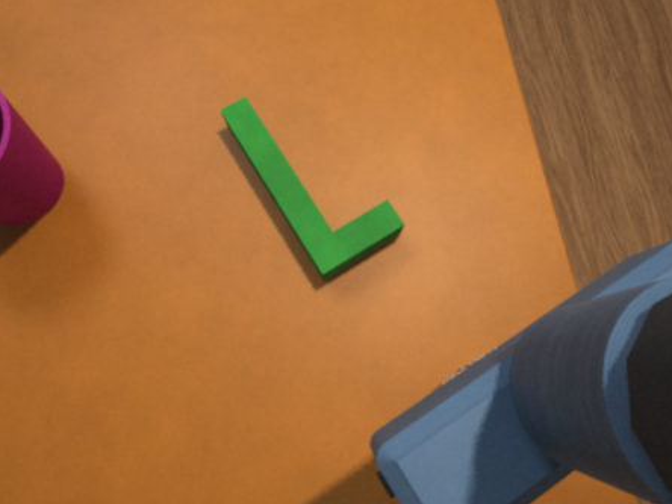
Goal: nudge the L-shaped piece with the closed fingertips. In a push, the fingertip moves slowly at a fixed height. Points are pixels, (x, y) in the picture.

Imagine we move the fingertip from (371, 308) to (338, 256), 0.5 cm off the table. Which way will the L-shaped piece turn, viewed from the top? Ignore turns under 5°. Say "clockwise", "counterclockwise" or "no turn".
no turn
